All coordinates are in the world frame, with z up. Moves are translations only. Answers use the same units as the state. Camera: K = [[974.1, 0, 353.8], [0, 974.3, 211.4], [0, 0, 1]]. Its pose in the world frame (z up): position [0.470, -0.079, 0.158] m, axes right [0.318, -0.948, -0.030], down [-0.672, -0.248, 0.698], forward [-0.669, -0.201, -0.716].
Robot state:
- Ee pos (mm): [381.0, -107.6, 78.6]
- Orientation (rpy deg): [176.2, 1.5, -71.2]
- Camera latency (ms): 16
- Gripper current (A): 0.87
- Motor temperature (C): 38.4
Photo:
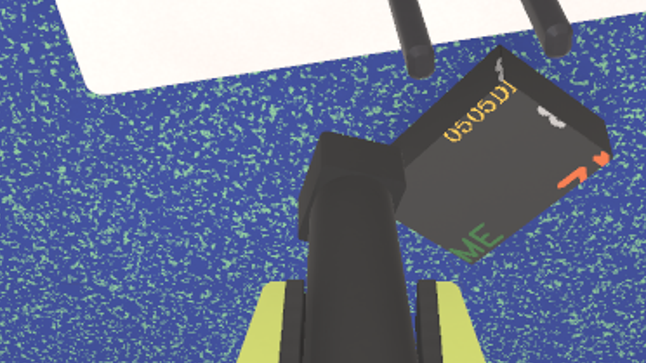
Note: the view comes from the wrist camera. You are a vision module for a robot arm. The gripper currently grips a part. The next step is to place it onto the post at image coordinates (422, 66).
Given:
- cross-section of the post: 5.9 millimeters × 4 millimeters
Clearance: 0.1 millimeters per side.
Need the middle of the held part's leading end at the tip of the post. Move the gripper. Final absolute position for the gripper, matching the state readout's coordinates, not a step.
[397.0, -112.9, 70.3]
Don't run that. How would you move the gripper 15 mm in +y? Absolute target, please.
[381.0, -92.6, 78.6]
